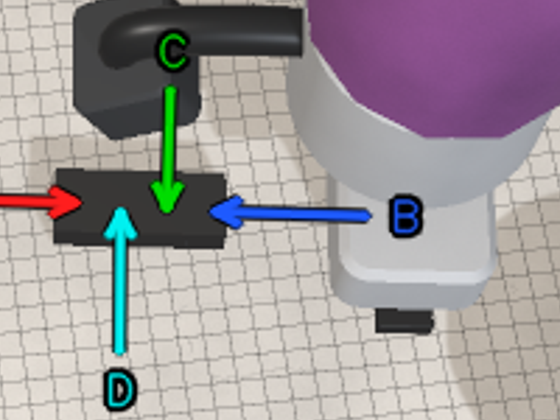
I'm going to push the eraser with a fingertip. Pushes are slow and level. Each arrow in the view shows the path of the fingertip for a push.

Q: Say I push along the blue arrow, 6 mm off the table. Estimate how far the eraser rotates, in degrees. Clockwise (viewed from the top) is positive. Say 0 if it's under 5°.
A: 0
